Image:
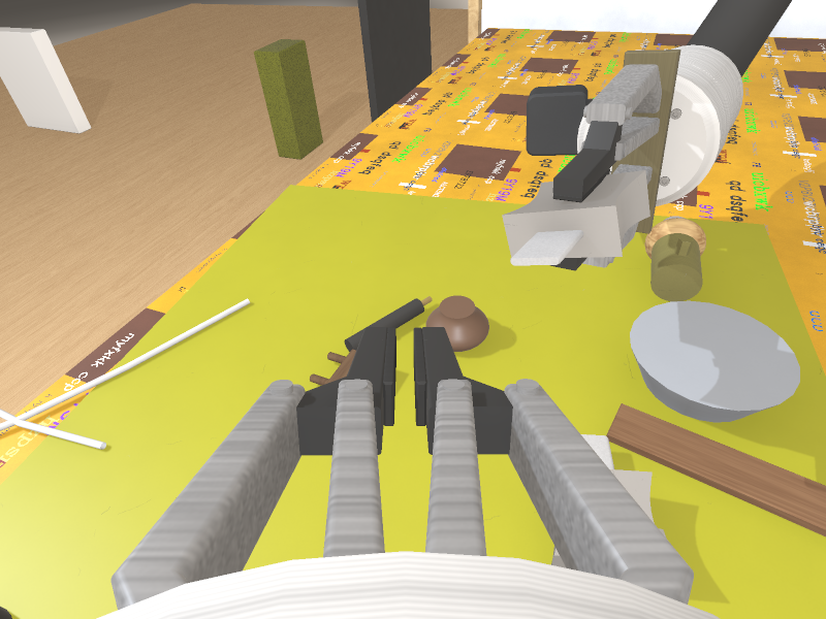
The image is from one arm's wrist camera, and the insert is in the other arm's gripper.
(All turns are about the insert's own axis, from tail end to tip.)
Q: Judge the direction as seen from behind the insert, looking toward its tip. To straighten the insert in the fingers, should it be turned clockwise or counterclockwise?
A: counterclockwise

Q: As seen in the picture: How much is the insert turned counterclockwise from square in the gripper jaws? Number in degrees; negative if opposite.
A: +13.0

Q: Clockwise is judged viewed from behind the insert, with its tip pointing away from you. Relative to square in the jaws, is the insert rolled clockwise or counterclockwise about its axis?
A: clockwise
